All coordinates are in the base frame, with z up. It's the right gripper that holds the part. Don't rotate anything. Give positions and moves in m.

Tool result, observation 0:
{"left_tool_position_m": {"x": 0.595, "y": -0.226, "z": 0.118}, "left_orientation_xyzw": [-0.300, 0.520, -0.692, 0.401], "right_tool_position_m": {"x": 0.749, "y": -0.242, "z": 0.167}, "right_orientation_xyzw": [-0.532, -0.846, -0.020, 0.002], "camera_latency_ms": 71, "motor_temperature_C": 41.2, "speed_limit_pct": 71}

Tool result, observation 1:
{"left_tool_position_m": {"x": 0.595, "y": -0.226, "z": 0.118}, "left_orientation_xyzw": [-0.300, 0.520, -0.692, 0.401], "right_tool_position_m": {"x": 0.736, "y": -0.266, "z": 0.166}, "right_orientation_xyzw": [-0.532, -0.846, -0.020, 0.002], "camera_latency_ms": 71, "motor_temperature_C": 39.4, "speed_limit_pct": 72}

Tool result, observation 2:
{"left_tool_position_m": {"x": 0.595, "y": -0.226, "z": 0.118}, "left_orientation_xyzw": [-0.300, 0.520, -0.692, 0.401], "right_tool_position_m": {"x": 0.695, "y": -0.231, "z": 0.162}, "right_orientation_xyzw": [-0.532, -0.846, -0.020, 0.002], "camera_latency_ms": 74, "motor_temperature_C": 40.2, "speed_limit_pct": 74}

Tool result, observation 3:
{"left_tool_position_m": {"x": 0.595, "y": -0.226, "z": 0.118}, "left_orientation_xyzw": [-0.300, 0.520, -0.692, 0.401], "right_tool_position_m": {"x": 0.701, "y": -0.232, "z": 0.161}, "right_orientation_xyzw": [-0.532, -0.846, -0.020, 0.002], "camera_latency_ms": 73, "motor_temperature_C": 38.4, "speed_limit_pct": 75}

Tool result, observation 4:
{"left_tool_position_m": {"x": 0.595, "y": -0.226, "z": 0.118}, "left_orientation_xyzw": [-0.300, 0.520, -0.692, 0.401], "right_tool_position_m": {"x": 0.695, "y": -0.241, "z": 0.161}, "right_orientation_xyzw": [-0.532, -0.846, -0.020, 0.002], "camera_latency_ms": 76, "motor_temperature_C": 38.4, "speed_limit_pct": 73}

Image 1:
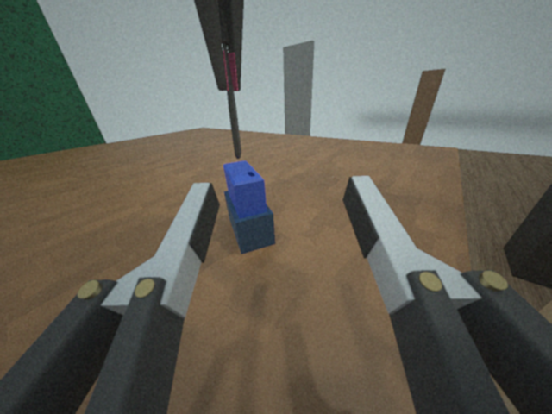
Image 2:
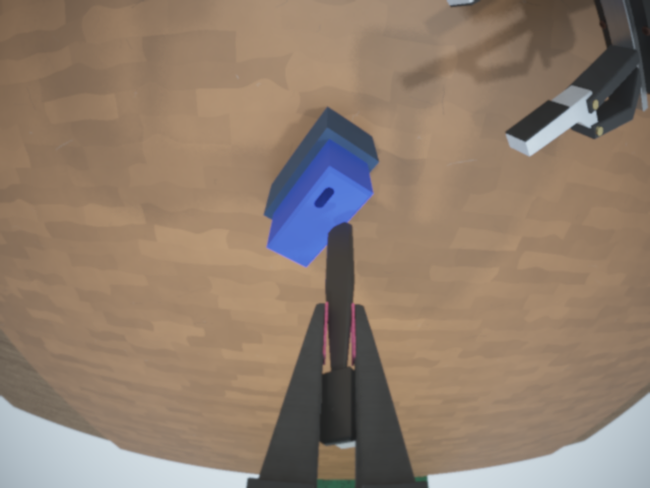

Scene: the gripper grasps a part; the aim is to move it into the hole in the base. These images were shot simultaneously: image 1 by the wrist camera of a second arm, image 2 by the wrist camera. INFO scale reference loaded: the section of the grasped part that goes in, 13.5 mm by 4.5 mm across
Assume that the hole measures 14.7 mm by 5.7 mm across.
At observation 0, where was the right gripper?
{"x": 0.749, "y": -0.242, "z": 0.167}

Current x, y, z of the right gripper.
{"x": 0.695, "y": -0.241, "z": 0.161}

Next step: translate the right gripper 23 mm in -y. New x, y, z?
{"x": 0.695, "y": -0.264, "z": 0.161}

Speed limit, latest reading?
73%
